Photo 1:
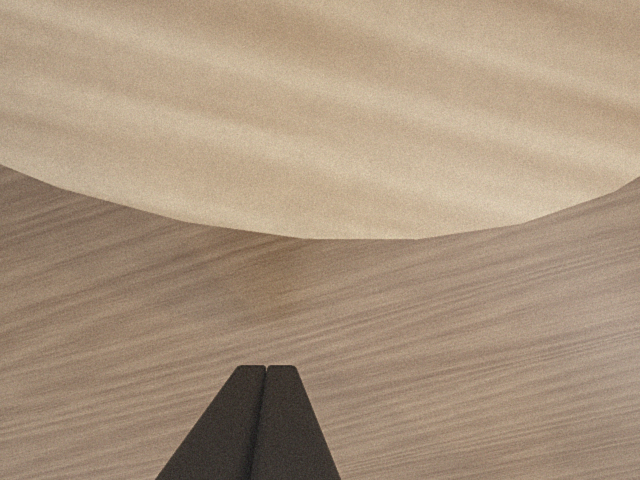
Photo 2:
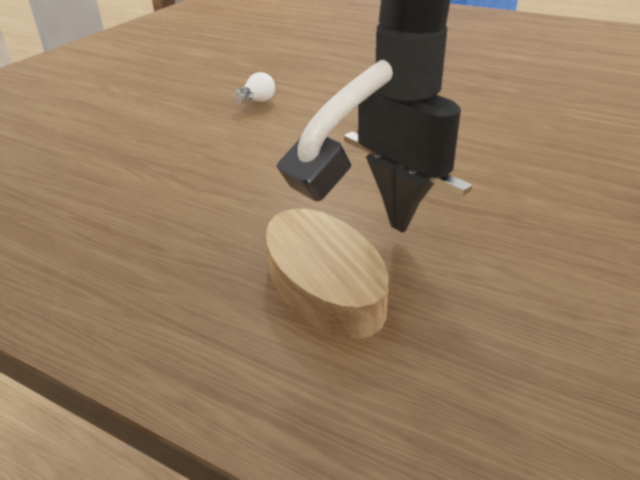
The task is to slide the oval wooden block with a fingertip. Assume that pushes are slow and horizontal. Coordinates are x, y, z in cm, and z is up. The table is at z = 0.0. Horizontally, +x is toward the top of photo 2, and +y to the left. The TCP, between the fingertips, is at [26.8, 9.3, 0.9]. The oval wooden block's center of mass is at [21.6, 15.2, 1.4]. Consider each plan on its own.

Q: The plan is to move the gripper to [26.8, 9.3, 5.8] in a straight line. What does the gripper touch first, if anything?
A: Nothing

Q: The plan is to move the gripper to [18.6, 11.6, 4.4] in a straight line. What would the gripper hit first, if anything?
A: Nothing

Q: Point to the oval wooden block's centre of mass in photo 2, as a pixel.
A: [324, 267]

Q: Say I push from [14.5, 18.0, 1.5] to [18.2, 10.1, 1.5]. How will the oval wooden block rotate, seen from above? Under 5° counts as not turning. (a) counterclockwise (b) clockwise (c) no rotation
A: a

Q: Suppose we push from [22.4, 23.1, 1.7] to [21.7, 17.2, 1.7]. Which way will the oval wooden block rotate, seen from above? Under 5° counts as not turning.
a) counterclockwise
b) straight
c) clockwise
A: b
